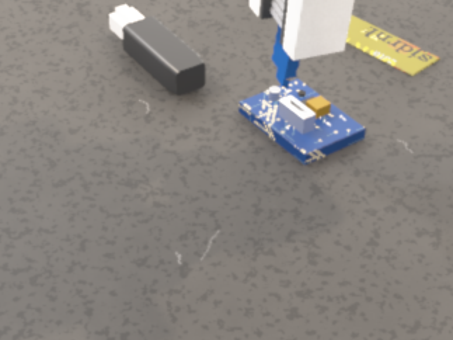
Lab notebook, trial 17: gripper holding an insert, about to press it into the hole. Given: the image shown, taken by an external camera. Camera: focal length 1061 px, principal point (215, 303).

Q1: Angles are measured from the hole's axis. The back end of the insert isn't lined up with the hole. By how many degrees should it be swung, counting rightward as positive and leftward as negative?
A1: -6.2°

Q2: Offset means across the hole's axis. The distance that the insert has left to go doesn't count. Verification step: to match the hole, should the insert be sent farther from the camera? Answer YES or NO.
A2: YES

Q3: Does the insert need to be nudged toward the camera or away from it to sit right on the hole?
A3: Away from it

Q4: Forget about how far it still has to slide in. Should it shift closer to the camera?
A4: No

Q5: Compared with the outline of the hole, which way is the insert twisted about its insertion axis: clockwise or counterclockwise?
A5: It's twisted clockwise.

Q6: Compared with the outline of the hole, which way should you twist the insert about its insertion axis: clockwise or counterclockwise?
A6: Twist it counterclockwise.

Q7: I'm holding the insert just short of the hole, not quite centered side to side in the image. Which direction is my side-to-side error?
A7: Leftward.

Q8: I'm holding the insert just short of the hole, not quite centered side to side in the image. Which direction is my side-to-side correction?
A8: Rightward.

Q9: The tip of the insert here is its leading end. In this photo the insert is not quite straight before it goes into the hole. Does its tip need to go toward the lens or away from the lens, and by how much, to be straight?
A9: Toward the lens, 6.4°

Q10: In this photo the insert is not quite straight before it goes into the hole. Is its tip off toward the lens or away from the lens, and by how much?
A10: Away from the lens, 6.4°

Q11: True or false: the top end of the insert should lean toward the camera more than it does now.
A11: False
